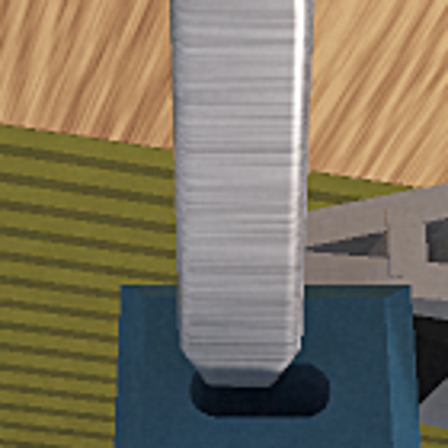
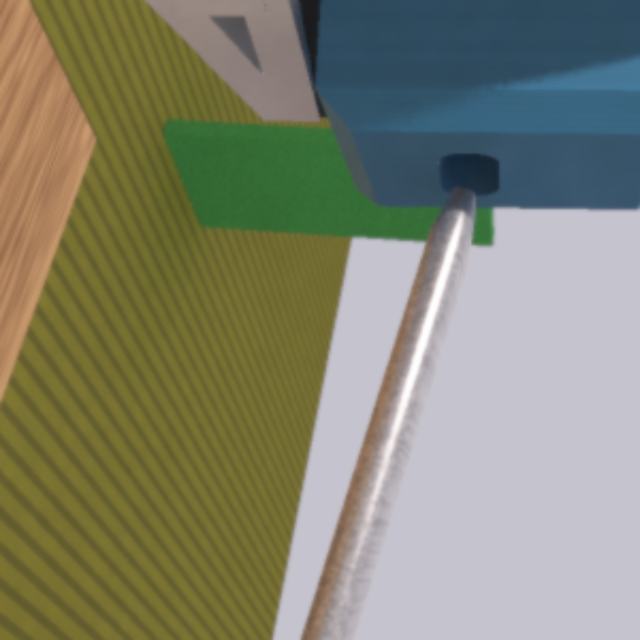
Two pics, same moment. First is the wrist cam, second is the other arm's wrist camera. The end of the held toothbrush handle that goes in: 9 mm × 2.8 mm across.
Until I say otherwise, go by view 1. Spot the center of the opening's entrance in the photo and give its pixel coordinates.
[259, 389]
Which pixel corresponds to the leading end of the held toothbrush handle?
[239, 377]
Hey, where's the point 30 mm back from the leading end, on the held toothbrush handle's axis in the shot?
[241, 76]
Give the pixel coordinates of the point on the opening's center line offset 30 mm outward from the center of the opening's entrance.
[258, 188]
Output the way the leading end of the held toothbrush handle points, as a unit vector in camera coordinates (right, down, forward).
[0.06, 0.76, 0.65]
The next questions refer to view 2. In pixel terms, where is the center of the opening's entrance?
[469, 175]
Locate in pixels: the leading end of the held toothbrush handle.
[464, 198]
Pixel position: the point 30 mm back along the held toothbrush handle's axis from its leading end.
[343, 591]
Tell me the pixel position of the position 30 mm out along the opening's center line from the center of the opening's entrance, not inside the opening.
[459, 591]
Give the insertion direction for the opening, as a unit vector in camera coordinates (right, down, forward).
[0.04, -0.96, 0.27]
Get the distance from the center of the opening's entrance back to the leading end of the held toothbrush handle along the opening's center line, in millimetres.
1.4 mm
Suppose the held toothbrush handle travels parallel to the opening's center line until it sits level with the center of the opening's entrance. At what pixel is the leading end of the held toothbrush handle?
[465, 181]
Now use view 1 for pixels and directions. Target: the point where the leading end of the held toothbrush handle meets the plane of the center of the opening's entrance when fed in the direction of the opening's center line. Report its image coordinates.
[239, 385]
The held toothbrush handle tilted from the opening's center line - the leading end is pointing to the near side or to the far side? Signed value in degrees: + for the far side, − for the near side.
-15
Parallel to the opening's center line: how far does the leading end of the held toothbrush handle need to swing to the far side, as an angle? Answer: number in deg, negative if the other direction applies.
15
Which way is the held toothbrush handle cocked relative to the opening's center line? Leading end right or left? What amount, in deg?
Left, 1°
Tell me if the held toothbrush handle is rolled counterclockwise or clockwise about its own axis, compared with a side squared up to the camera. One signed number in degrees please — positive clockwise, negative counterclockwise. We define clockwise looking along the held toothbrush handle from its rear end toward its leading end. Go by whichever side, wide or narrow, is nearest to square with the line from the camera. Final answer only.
0
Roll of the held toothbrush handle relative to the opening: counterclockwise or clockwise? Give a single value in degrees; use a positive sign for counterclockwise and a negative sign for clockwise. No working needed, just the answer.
0
